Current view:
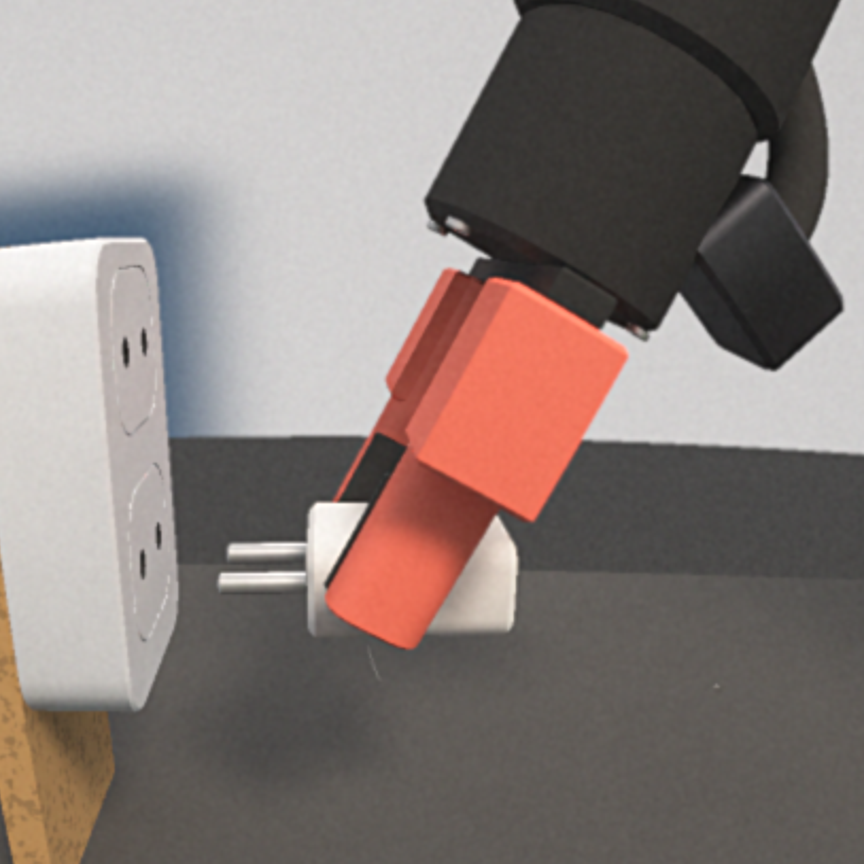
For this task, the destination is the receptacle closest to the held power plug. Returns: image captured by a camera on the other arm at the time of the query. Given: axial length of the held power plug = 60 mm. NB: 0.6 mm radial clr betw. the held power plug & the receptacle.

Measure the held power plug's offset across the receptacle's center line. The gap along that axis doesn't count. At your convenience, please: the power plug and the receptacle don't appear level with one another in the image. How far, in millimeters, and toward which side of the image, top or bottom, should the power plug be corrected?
Toward the top, 4.3 mm
